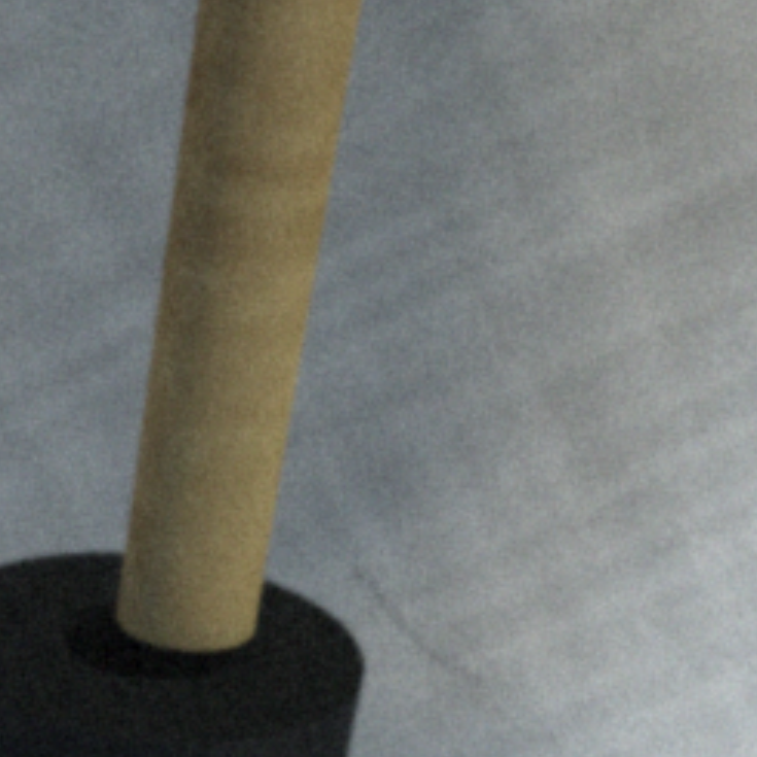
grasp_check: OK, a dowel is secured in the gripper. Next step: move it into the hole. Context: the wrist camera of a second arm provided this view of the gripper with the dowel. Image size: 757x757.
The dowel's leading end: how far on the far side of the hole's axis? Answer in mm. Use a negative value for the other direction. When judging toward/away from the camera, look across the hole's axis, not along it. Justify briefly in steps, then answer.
Tip at [184, 620], hole at [143, 639]
Gap along the axis ≈ 0.9 mm
Pushed straight in, it lands at [182, 638]
Its miss has a component of 5.3 px farther from the camera
Scale that way ≈ 9.82 px/mm
Offset = 5.3 / 9.82 = 0.5 mm
Final answer: +0.5

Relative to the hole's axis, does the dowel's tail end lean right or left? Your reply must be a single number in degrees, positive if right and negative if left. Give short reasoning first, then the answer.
Tip at [184, 620]
20 mm back along its center line: [255, 157]
If it were straight, that would be at [255, 157]
The difference has a component of 0.0 px left
At about 26.37 px/mm, that's 0.0 / 26.37 = 0.0 mm
Its tail end leans asin(0.0 / 20) = 0° that way
Final answer: 0

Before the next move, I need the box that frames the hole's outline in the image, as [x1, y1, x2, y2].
[65, 606, 220, 674]
